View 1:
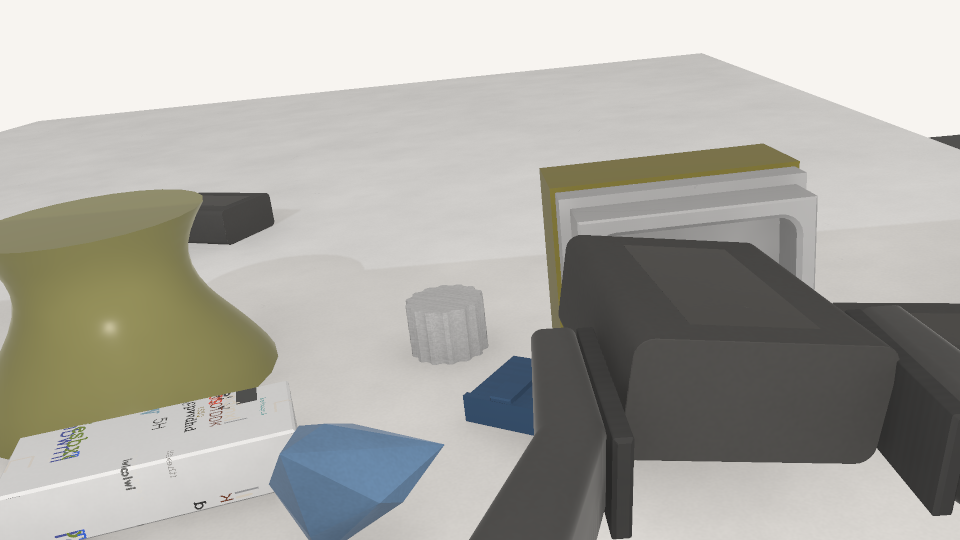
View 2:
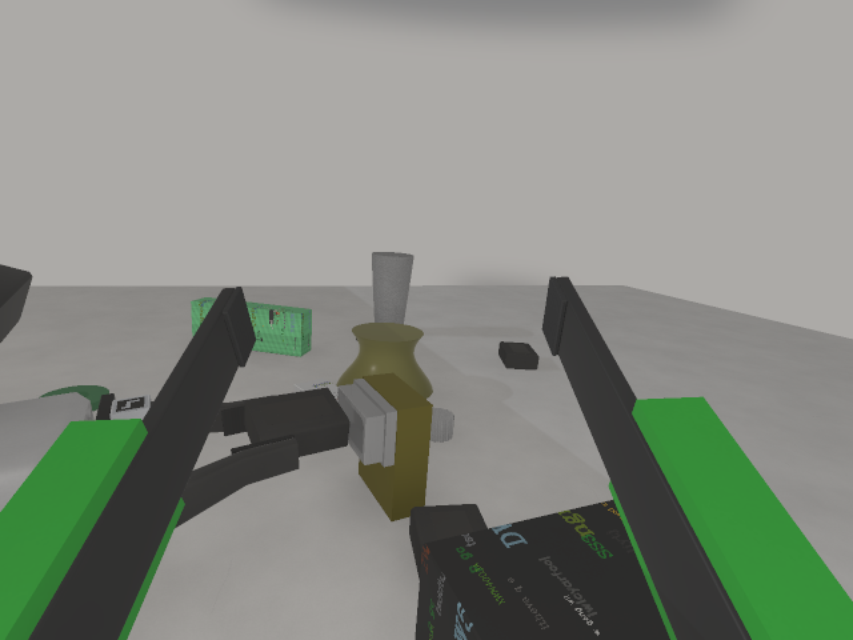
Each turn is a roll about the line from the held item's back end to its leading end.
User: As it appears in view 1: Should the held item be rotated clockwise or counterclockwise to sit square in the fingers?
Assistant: Counterclockwise
